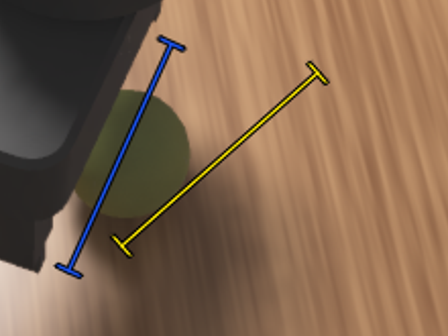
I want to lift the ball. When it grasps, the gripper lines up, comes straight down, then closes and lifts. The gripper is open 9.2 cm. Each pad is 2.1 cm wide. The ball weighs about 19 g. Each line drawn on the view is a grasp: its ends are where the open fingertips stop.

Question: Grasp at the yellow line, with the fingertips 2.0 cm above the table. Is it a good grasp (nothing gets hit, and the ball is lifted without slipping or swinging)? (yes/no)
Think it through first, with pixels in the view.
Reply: Open fingertips: [121, 245] and [317, 73]
Way in: clear.
The fingers overlap it by 1.5 cm from their tips.
They only catch its edge, so the first finger pushes it aside.
Answer: no
